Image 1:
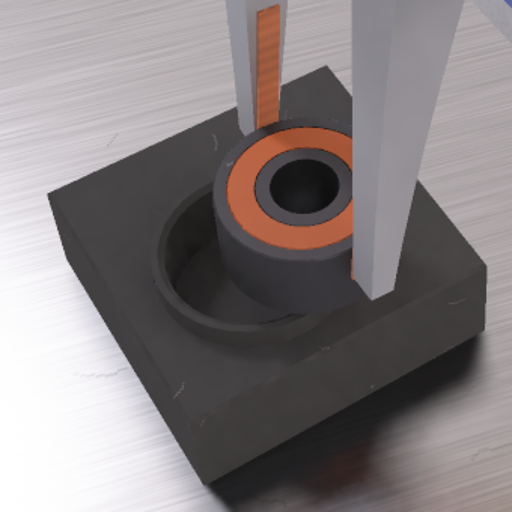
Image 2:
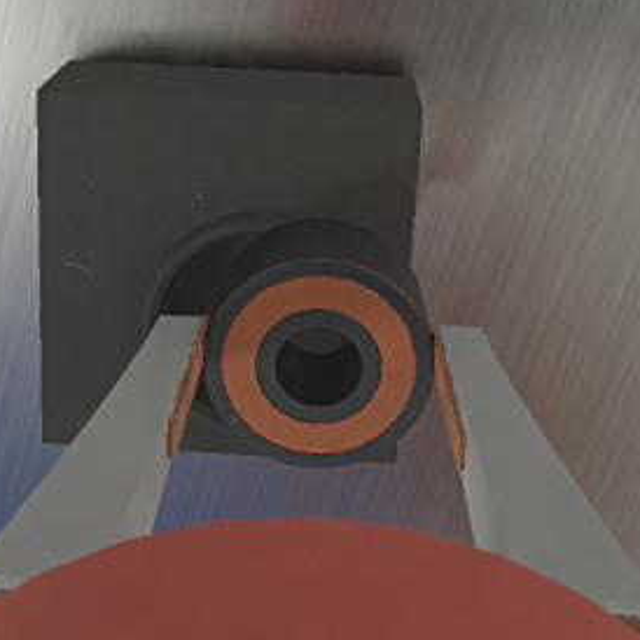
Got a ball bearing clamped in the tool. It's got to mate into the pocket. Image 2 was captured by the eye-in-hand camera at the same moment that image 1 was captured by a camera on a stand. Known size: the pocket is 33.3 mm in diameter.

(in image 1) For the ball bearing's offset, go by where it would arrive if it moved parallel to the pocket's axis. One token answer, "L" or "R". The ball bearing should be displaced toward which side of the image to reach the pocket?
L
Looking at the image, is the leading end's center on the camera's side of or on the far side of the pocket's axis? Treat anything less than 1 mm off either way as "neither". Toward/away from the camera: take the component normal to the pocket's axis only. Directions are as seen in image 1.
camera's side
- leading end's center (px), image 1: (309, 239)
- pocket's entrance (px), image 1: (252, 246)
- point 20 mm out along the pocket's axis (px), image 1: (242, 181)
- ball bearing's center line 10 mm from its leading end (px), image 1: (306, 207)
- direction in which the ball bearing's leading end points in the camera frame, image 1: [-0.04, 0.65, 0.76]
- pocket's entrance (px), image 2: (257, 332)
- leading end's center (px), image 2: (319, 317)
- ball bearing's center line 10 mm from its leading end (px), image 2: (319, 347)
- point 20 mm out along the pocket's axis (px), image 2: (248, 395)
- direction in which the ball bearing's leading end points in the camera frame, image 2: [0.02, -0.25, 0.97]
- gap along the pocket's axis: 0.0082 m
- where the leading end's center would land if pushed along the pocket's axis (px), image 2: (320, 295)
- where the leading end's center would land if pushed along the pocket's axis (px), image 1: (311, 265)
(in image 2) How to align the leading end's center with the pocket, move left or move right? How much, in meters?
0.0096 m left
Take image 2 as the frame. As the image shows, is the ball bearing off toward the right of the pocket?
Yes
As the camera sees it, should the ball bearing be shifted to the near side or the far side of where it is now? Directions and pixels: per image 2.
the far side
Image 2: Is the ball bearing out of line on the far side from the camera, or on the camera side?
On the camera side, 7.7 mm.
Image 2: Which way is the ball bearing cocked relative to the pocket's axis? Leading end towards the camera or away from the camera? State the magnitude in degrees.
1° away
